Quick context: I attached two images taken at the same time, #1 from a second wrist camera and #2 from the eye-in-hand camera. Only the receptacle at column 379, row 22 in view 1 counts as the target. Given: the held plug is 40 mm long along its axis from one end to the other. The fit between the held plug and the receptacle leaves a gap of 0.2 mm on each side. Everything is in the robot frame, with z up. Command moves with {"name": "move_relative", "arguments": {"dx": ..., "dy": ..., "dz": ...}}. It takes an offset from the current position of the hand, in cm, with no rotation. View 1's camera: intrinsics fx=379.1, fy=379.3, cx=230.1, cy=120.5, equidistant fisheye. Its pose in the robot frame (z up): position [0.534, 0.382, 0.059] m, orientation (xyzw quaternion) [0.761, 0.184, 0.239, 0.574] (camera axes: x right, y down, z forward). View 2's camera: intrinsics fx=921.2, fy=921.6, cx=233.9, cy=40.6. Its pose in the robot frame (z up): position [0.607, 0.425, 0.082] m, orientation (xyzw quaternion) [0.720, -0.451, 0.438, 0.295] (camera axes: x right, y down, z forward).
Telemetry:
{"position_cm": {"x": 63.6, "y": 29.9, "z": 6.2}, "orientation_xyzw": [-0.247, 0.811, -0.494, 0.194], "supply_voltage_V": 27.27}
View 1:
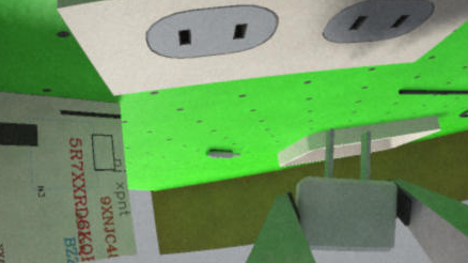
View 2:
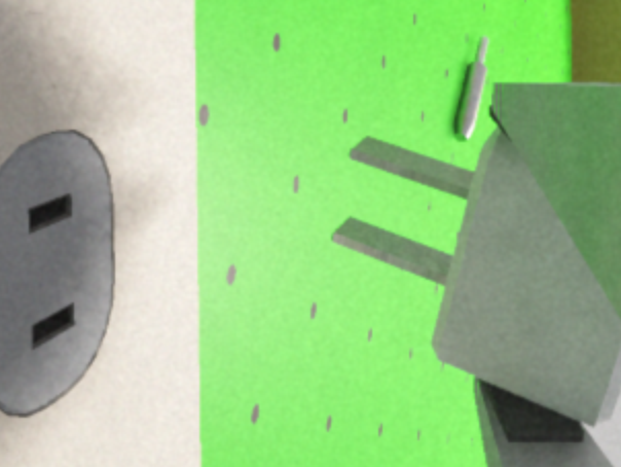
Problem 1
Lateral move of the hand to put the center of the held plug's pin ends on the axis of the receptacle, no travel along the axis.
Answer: {"name": "move_relative", "arguments": {"dx": -2.2, "dy": 3.4, "dz": 0.0}}
